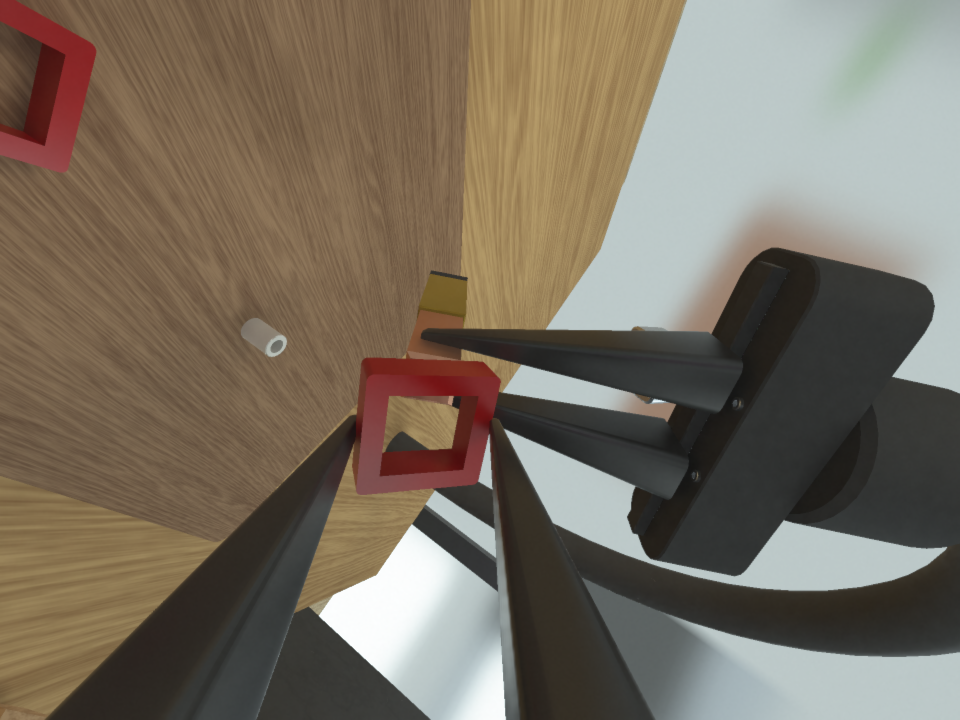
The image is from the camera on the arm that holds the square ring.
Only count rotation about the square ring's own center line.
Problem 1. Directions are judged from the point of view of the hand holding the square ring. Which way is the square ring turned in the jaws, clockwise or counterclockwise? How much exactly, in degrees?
9° clockwise
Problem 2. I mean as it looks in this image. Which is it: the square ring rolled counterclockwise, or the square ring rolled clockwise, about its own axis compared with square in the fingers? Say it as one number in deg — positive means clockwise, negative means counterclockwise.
9
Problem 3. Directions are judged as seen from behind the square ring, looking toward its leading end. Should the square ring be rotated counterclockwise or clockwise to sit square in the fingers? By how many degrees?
9° counterclockwise
